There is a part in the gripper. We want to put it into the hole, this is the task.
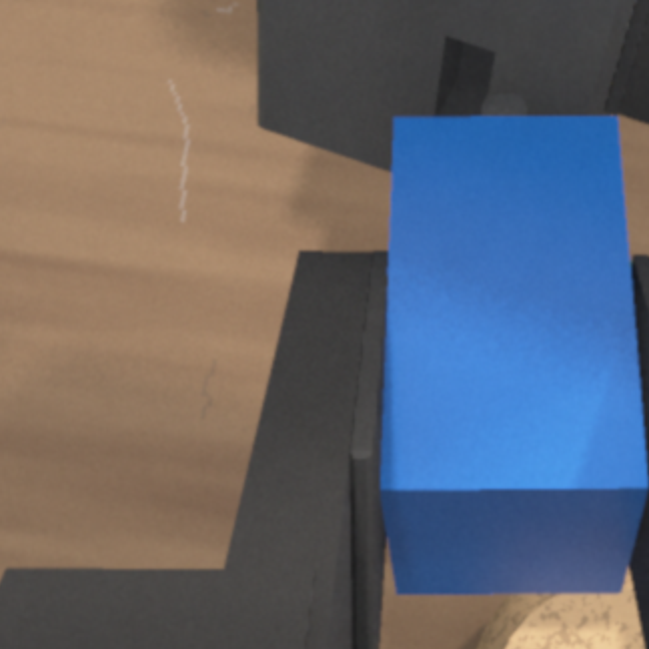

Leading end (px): (503, 124)
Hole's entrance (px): (462, 92)
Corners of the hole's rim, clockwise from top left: (445, 35), (495, 52), (478, 145), (431, 129)
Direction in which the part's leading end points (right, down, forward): [-0.01, -0.83, 0.56]
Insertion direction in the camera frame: [0.31, -0.72, 0.62]
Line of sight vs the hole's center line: 46.5°
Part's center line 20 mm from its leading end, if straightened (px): (431, 282)
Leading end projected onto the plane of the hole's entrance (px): (507, 115)

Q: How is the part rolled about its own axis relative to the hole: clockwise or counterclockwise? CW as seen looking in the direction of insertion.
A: Counterclockwise

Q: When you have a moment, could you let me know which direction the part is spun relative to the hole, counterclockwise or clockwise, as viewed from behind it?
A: Counterclockwise

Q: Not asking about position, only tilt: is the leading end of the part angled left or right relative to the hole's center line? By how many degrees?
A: 19.7° left

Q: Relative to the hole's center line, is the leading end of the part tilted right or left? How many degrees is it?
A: 19.7° left

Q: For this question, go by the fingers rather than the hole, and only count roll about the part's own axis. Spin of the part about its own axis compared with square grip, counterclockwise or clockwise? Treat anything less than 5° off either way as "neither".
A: neither

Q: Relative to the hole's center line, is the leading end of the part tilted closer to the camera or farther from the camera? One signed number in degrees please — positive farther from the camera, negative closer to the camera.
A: -0.8
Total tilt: 19.7°
